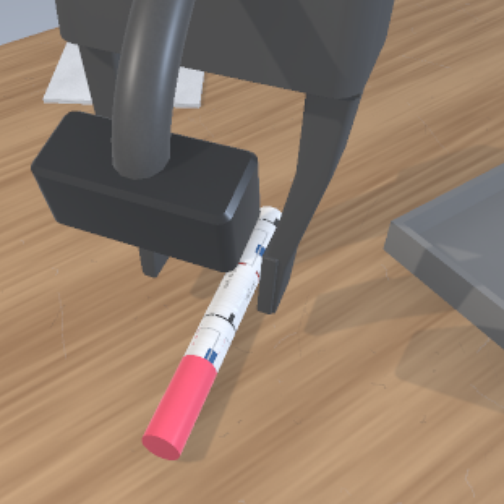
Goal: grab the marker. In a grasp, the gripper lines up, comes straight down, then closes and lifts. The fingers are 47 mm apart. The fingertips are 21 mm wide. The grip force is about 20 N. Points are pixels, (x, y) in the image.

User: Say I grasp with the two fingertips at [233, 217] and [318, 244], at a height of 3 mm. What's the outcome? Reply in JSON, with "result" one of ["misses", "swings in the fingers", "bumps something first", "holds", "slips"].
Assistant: {"result": "holds"}
